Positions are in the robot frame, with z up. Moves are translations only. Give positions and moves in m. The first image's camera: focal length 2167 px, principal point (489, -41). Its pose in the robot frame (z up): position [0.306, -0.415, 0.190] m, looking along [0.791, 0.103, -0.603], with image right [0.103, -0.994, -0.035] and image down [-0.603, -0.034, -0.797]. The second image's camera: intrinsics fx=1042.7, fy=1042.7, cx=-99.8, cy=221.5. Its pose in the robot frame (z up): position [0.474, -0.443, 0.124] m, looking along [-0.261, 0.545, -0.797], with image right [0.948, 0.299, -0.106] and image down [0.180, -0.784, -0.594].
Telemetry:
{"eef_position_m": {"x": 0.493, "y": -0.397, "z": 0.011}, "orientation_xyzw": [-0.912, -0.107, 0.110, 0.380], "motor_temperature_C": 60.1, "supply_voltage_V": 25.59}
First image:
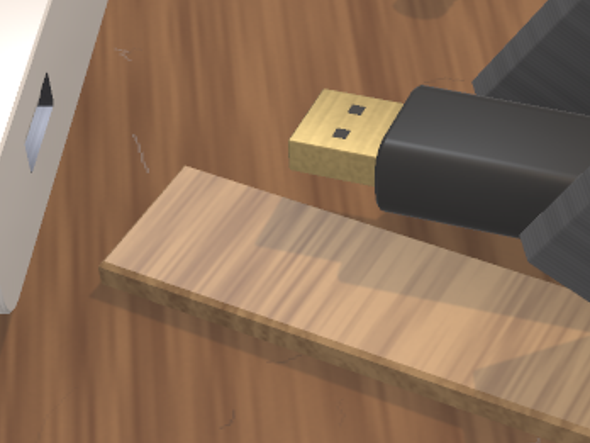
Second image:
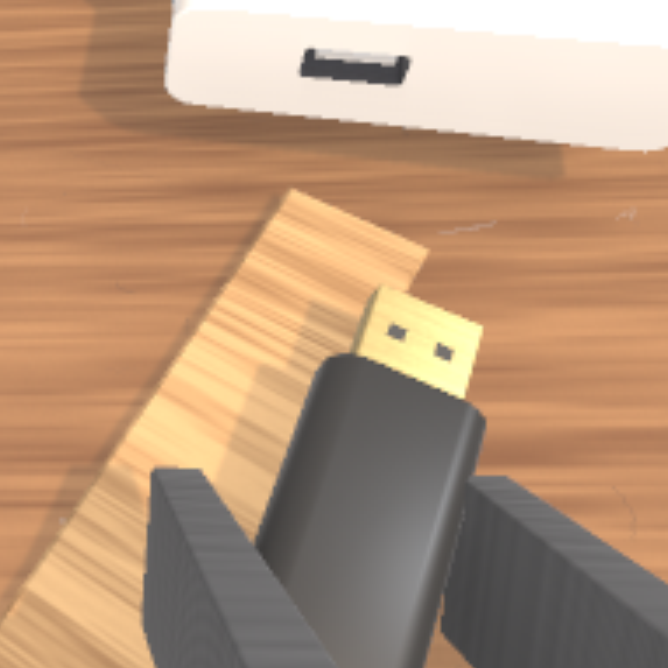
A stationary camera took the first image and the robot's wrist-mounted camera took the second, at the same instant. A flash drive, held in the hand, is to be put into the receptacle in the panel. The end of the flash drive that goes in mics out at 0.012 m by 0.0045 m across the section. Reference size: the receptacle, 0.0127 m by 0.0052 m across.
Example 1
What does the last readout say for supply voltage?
25.59 V

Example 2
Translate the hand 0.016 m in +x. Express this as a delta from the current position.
{"x": 0.016, "y": 0.000, "z": 0.000}
